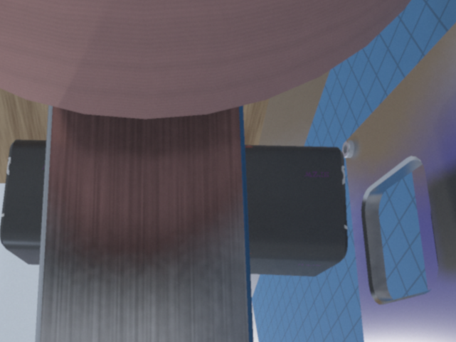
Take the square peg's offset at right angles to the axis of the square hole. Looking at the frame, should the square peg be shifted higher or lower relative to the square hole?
Lower
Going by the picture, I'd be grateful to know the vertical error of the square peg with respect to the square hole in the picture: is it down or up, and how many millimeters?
Up, 6.0 mm
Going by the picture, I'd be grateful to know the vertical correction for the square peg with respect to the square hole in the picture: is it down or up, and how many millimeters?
Down, 6.0 mm
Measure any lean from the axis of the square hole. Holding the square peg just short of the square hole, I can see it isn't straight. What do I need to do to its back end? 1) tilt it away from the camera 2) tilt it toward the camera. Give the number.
2
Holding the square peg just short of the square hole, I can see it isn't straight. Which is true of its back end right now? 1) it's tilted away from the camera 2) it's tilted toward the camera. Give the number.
1
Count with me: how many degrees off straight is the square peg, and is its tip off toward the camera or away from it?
4 degrees, toward the camera.
